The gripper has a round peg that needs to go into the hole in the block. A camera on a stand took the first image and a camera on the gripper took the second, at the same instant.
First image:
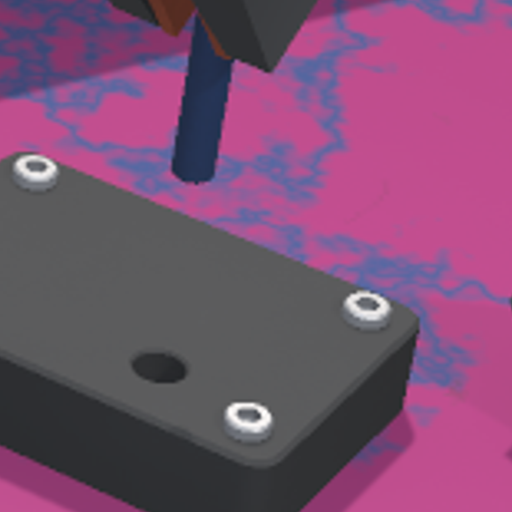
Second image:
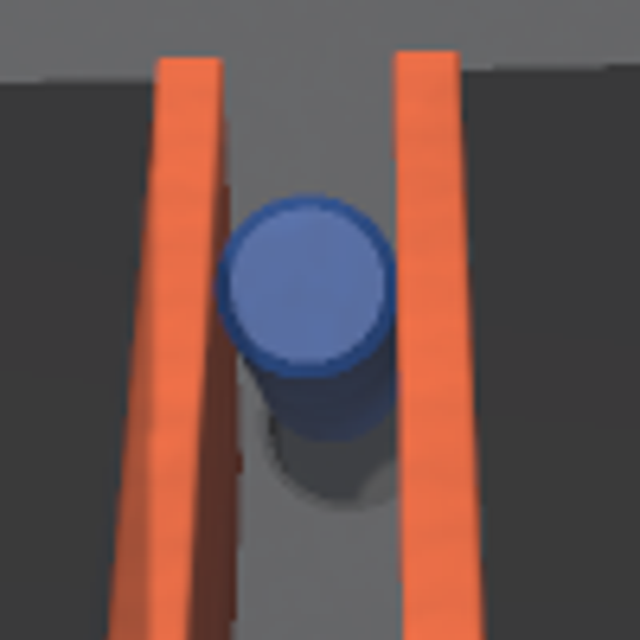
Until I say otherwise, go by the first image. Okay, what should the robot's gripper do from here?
It's lined up and straight, so slide it straight in.
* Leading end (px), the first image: [192, 174]
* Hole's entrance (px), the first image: [159, 365]
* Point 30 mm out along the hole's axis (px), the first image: [197, 132]
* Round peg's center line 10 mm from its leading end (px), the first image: [205, 93]
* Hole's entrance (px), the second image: [347, 423]
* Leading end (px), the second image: [331, 371]
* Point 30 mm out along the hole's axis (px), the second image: [328, 370]
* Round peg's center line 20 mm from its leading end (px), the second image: [317, 322]
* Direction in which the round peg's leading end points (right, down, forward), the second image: [-0.04, 0.20, 0.98]
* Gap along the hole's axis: 25 mm
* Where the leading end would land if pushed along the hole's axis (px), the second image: [346, 414]
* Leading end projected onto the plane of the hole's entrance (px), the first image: [161, 364]
